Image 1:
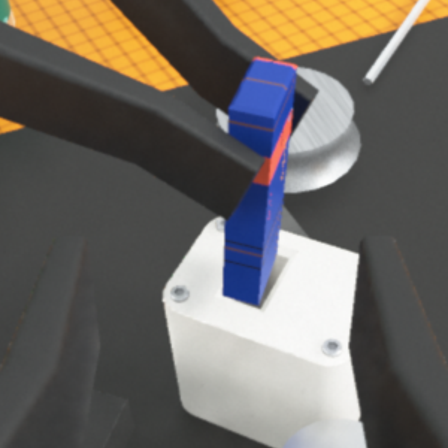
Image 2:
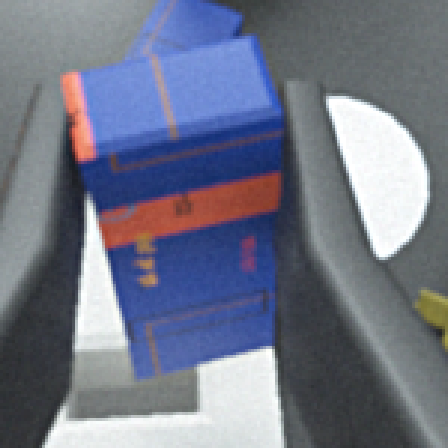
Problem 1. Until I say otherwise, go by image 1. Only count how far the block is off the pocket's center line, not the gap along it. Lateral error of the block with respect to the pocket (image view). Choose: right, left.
Left

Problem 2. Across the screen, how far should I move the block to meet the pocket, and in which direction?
2.1 mm to the right

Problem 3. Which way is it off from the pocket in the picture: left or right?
Left

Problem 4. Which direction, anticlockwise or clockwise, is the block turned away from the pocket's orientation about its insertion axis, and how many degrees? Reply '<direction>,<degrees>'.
anticlockwise,9

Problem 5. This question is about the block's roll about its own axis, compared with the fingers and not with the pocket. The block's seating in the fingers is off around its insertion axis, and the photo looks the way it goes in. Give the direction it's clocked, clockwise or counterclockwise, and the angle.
counterclockwise, 13°

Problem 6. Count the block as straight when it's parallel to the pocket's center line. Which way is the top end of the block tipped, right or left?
It's tipped right.

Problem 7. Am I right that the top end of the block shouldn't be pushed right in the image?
Yes

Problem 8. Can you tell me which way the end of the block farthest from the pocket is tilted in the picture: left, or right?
Right

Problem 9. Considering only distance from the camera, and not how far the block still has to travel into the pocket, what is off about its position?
It is too close to the camera

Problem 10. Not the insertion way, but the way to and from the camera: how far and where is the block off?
10.1 mm too close to the camera

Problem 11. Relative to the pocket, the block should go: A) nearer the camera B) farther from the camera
B
